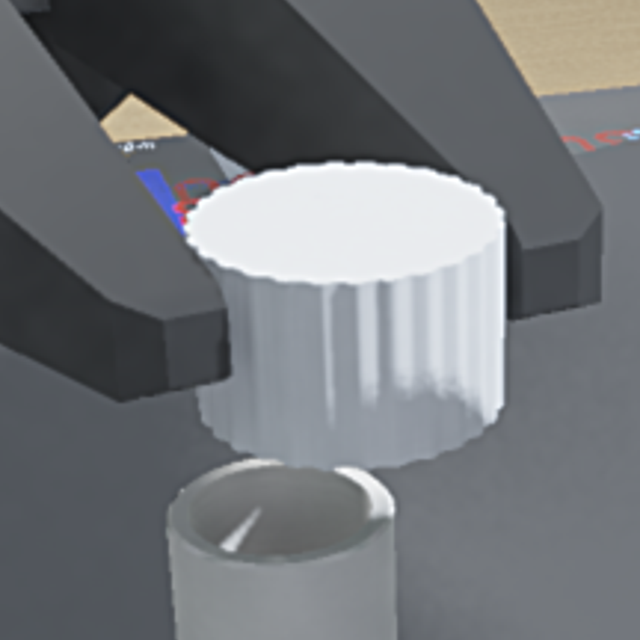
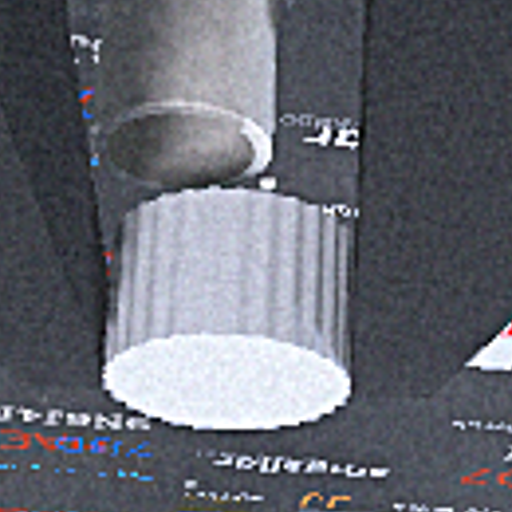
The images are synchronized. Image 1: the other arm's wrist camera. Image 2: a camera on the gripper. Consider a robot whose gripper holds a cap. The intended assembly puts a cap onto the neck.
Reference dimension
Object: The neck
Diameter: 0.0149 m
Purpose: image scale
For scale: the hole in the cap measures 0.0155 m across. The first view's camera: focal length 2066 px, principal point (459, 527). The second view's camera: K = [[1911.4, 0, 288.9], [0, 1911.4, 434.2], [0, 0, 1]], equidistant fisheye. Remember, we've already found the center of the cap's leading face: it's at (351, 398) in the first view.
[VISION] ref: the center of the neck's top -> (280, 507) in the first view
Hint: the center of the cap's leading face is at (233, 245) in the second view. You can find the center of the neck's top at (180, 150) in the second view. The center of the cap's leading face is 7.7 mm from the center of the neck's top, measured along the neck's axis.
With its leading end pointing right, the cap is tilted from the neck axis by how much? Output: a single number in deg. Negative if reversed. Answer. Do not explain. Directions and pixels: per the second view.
0
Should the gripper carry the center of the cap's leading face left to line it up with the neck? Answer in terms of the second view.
Yes
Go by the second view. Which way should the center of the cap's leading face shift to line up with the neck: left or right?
Left
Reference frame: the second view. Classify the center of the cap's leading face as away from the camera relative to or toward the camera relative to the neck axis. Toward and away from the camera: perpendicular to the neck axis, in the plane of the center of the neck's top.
Away
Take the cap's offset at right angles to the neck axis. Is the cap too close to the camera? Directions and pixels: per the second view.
No.
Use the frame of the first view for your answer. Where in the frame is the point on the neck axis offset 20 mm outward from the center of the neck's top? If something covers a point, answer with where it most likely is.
(264, 221)
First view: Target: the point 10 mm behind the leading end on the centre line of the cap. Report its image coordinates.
(345, 252)
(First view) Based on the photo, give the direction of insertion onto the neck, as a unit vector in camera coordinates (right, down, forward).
[0.00, 0.86, 0.50]
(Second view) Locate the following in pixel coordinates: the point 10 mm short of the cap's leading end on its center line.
(227, 359)
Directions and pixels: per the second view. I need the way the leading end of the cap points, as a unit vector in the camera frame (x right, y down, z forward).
[0.03, -0.93, 0.36]
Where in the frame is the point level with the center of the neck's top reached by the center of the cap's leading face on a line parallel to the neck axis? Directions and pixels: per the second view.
(237, 161)
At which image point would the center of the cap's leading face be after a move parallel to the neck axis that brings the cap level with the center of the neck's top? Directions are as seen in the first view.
(354, 503)
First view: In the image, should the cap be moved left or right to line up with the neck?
Left
